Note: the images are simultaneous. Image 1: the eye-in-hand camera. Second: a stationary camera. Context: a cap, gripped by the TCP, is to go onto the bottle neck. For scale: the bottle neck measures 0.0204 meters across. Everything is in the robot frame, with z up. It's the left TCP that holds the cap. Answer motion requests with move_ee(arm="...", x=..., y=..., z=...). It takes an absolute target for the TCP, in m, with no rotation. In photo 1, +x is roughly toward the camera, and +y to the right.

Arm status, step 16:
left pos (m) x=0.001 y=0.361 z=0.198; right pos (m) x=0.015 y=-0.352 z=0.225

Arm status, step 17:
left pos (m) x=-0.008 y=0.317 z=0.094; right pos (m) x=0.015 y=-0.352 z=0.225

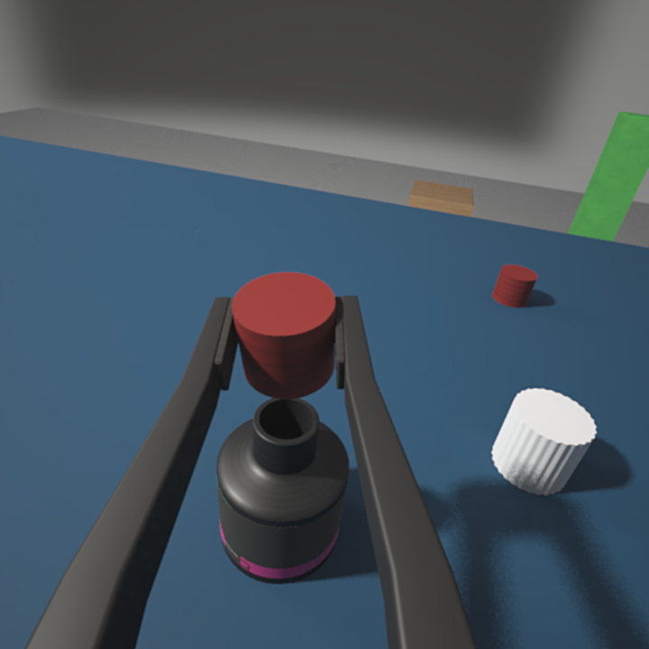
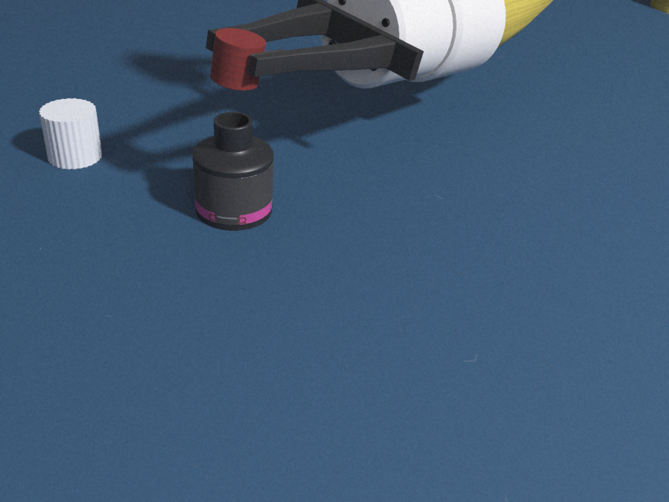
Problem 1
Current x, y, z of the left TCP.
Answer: x=-0.008 y=0.317 z=0.094
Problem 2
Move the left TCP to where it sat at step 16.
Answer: move_ee(arm="left", x=0.001, y=0.361, z=0.198)
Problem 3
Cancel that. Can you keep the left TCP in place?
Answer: move_ee(arm="left", x=-0.008, y=0.317, z=0.094)
